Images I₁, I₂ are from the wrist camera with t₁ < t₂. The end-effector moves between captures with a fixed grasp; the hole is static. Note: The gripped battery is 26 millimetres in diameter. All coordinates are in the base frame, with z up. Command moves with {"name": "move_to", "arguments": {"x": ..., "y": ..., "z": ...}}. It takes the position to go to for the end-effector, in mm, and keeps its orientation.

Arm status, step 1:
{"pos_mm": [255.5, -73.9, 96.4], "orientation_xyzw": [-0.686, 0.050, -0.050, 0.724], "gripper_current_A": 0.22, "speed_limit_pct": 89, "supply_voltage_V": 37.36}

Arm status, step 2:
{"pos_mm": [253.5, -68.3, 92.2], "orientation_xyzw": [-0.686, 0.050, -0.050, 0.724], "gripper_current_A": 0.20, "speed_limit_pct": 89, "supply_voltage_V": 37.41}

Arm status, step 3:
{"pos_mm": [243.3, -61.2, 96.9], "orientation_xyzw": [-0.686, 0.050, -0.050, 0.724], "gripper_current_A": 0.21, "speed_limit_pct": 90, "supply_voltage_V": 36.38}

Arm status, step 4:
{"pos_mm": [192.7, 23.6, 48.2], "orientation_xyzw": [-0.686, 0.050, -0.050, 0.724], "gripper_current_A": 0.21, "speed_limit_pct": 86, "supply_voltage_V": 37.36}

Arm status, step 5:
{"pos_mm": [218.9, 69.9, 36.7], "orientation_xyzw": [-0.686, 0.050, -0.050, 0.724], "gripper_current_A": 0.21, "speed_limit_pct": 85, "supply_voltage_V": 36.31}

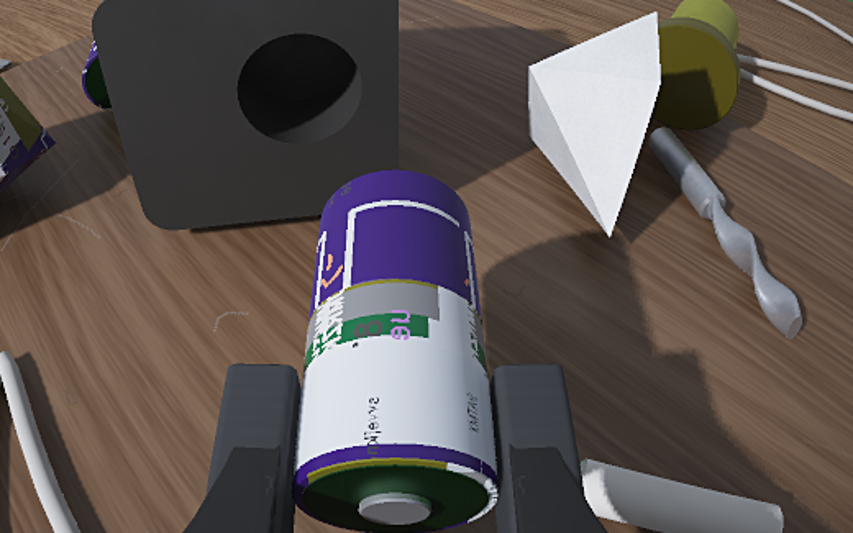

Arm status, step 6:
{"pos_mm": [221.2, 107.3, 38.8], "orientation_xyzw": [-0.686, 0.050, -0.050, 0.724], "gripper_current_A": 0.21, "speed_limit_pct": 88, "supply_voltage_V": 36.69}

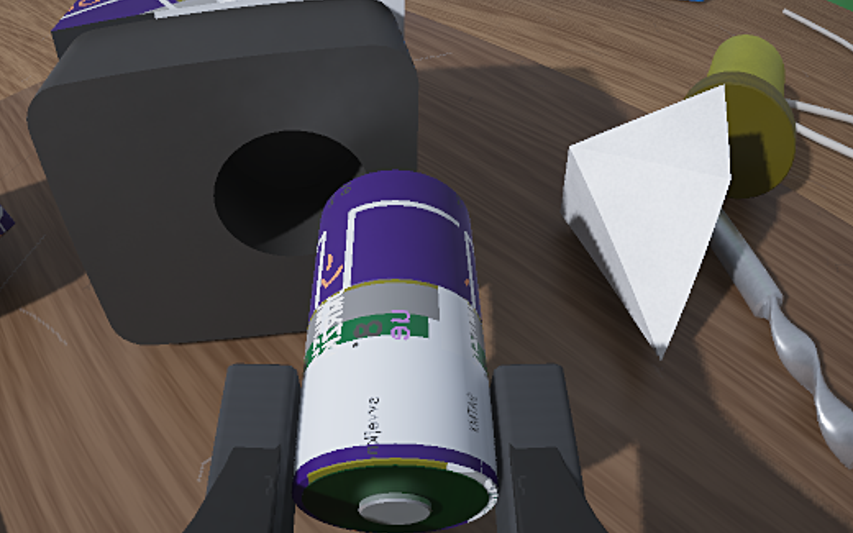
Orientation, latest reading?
[-0.686, 0.050, -0.050, 0.724]
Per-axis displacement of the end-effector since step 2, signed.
[-32.3, 175.6, -53.4]
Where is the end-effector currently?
[221.2, 107.3, 38.8]
